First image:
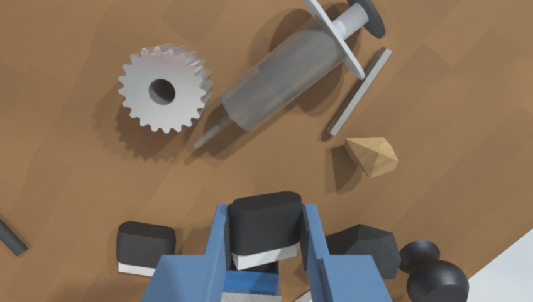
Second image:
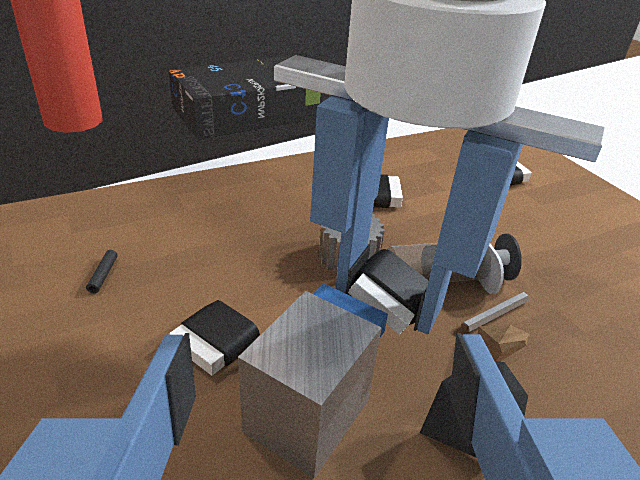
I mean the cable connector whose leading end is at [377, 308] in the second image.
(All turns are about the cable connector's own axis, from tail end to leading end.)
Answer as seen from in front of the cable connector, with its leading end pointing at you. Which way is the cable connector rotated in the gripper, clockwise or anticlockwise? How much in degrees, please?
22° clockwise
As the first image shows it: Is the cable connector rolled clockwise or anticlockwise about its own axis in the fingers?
Anticlockwise
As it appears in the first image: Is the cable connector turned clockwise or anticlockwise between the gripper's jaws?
Anticlockwise
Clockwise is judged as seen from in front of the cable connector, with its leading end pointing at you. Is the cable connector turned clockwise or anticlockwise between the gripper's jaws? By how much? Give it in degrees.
22° clockwise
